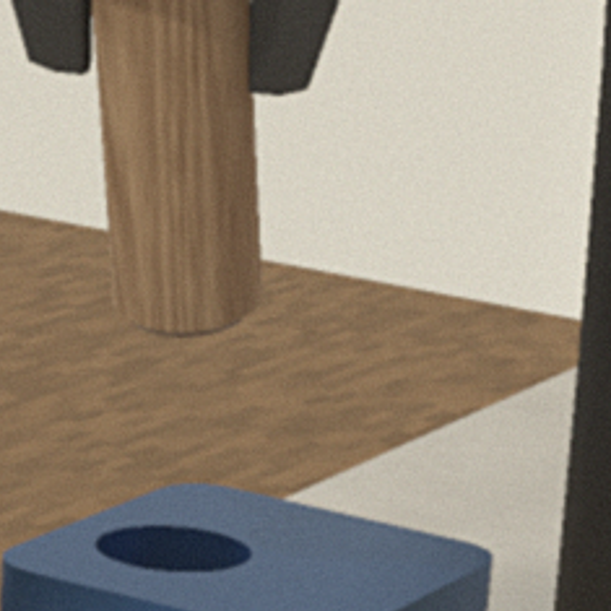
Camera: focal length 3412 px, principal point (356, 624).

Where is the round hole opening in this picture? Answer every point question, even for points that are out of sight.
(173, 548)
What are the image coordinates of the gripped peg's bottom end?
(188, 309)
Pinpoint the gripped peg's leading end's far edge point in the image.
(188, 281)
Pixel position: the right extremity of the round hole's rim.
(251, 553)
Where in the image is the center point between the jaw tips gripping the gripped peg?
(169, 79)
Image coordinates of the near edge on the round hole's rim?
(171, 571)
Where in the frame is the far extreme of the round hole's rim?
(175, 526)
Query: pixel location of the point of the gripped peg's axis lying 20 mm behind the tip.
(181, 176)
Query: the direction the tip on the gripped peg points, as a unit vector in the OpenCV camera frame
[0.02, 0.84, 0.55]
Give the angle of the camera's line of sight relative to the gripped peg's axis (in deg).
62
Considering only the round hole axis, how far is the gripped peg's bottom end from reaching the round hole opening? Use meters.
0.0341 m
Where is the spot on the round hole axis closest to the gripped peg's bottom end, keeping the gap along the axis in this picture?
(189, 309)
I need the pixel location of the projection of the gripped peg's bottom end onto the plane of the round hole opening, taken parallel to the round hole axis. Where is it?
(172, 547)
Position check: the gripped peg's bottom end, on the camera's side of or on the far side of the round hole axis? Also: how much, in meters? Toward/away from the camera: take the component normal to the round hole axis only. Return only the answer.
0.0004 m to the far side
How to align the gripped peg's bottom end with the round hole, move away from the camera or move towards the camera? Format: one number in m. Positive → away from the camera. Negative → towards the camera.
-0.0004
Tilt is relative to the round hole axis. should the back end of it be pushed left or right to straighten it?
right
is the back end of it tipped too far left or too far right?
left
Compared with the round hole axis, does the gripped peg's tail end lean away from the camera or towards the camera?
Towards
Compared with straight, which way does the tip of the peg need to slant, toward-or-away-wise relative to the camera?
Toward the camera
